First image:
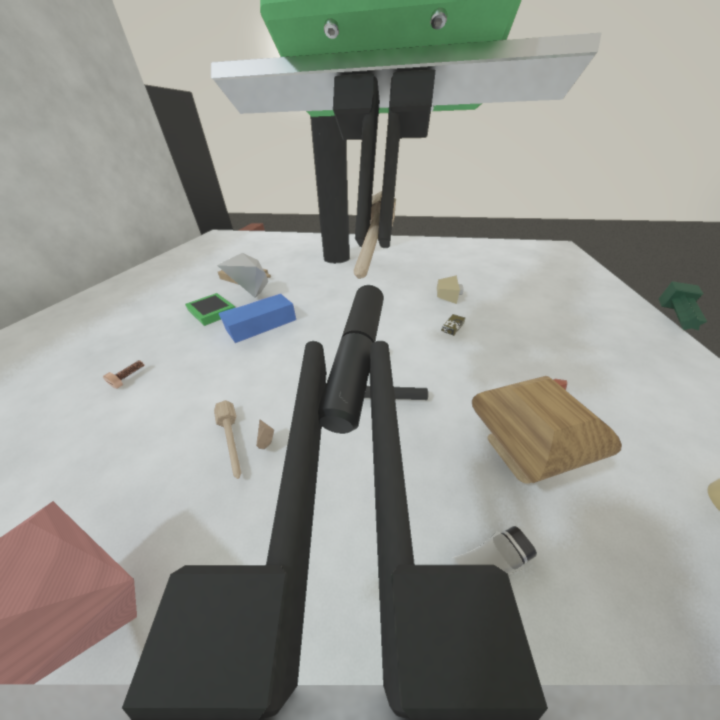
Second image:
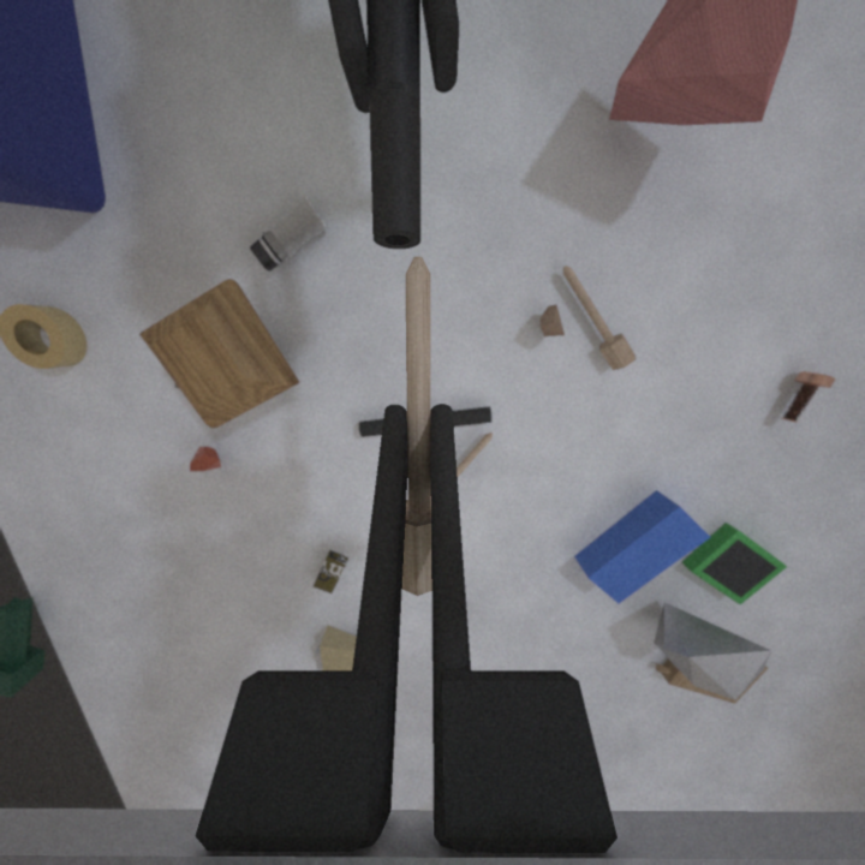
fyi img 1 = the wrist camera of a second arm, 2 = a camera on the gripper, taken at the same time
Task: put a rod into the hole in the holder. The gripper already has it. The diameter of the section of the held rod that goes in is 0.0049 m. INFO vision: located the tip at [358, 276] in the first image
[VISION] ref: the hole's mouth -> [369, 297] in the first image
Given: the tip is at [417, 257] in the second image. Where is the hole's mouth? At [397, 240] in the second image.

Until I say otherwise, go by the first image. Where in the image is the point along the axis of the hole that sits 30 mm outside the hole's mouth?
[380, 254]

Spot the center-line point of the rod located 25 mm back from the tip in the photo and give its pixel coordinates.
[370, 243]

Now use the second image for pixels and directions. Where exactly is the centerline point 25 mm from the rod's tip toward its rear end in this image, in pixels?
[418, 392]

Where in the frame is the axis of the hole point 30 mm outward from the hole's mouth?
[399, 392]

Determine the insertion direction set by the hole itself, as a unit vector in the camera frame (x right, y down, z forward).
[0.00, -0.98, -0.18]

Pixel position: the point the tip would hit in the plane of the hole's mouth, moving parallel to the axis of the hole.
[417, 230]

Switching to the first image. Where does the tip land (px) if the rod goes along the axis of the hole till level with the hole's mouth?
[356, 284]

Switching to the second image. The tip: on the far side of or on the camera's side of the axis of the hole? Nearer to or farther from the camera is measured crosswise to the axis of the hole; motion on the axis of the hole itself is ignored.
camera's side

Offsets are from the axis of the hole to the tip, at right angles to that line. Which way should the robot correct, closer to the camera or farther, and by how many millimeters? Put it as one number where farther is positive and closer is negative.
+5 mm

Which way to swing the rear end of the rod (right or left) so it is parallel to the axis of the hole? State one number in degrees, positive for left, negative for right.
0

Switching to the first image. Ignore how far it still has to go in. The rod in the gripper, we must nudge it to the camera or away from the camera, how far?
Away from the camera, 3 mm.

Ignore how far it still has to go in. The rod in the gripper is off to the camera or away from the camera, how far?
To the camera, 3 mm.
